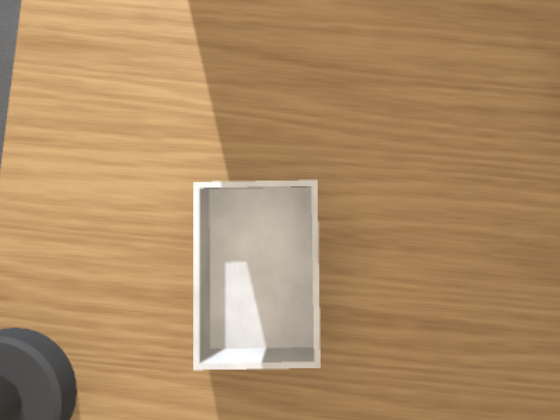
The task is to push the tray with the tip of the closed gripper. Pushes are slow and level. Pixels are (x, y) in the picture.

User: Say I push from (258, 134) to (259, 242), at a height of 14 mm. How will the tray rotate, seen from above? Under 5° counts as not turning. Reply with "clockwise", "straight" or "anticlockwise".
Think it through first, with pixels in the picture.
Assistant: In the picture, it goes mostly down.
The center of mass is at (260, 268).
The push's line passes through the center of mass.
Pushing down, through the center of mass, slides it with almost no turn.
Answer: straight
